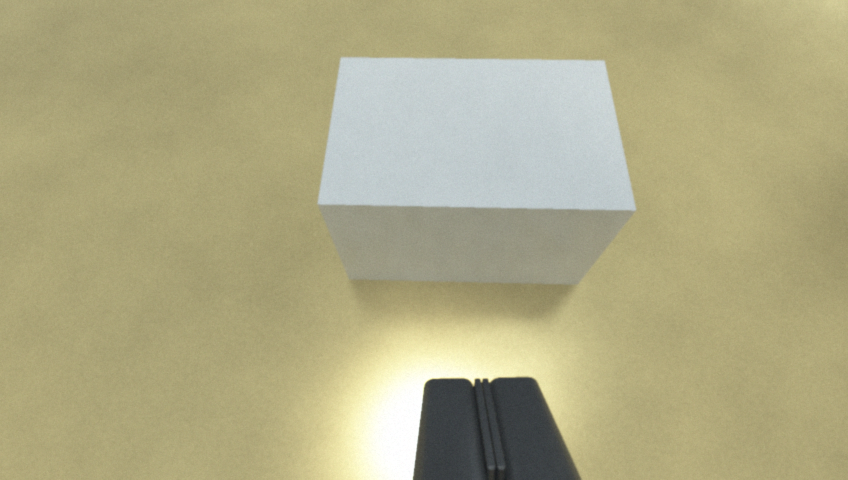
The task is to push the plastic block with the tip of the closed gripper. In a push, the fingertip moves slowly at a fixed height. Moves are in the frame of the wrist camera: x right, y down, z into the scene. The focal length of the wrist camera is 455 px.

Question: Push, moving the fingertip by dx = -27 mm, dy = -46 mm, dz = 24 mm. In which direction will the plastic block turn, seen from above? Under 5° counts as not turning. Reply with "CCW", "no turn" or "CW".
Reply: CW

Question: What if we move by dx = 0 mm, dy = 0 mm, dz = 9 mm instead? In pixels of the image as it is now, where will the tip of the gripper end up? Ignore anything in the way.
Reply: (474, 403)

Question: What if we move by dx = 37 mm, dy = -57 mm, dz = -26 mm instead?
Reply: (757, 93)
